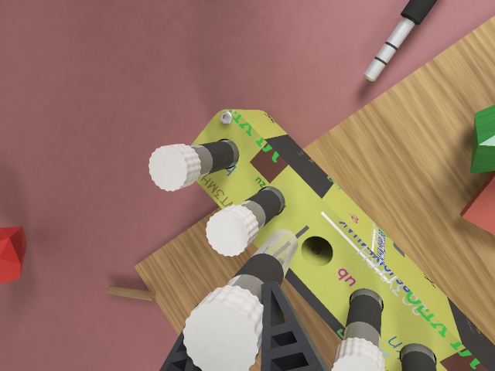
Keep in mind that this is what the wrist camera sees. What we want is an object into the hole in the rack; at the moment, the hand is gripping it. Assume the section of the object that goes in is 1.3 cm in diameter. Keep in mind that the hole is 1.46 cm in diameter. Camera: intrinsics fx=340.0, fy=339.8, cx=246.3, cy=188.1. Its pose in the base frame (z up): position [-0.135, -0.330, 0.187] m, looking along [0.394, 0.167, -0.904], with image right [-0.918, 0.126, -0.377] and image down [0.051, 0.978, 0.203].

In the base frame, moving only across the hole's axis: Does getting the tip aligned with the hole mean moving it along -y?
No
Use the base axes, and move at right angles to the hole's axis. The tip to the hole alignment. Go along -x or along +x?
-x
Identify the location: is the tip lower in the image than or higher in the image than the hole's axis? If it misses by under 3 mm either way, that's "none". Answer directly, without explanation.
Higher
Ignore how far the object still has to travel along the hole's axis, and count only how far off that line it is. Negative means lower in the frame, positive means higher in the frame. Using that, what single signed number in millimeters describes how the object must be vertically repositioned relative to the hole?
-5.5 mm
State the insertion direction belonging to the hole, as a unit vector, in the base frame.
[0.00, 0.00, -1.00]
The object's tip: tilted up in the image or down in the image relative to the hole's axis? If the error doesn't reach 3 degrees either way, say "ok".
Down
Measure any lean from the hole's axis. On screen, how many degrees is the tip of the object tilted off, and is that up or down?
7.6°, down
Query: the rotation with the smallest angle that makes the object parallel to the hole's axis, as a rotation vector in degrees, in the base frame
[-7, 8, 0]
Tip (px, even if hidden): (283, 243)
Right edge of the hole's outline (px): (333, 253)
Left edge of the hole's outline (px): (301, 249)
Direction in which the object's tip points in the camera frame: [0.26, -0.08, 0.96]
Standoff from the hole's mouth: 9.2 mm
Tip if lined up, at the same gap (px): (312, 259)
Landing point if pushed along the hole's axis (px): (289, 236)
